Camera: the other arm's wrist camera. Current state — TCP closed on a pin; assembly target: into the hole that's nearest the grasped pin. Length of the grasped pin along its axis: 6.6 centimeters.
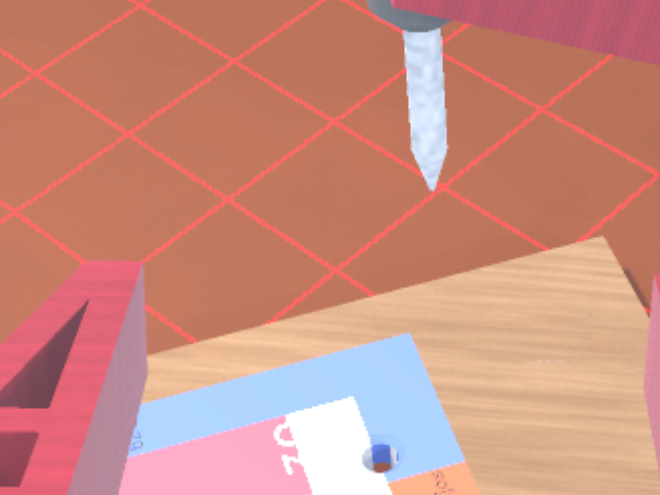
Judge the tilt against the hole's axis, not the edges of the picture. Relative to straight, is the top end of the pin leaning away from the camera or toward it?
It leans 3 degrees away from the camera.
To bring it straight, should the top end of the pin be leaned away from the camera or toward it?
Lean it 3 degrees toward the camera.
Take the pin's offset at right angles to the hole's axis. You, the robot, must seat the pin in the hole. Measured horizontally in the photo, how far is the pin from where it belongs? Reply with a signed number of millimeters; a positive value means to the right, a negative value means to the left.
+7 mm
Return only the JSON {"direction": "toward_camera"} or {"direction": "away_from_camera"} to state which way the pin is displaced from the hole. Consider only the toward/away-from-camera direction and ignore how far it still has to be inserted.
{"direction": "away_from_camera"}
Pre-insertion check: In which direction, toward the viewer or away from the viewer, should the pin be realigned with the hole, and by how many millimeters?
Toward the viewer, 1 mm
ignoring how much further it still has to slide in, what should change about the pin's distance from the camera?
make it closer
